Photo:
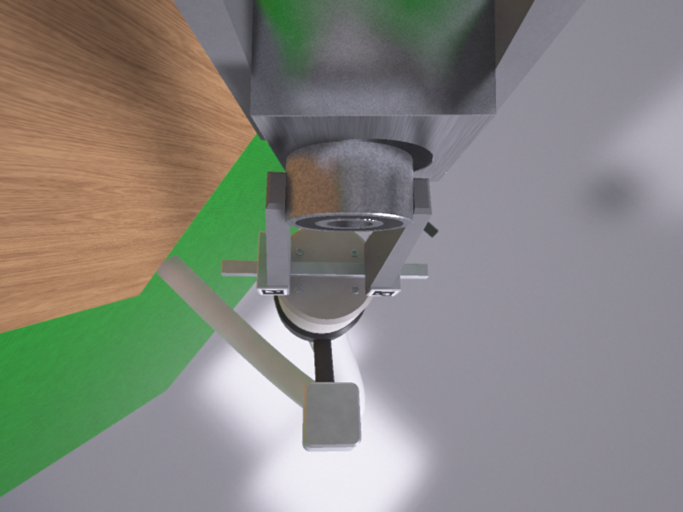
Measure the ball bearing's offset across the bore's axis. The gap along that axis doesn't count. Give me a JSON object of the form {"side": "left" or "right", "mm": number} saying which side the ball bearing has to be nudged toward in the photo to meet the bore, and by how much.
{"side": "right", "mm": 6.3}
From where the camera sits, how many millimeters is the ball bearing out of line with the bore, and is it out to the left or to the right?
6.3 mm, to the left
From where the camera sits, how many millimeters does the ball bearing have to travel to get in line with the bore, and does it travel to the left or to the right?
6.3 mm, to the right
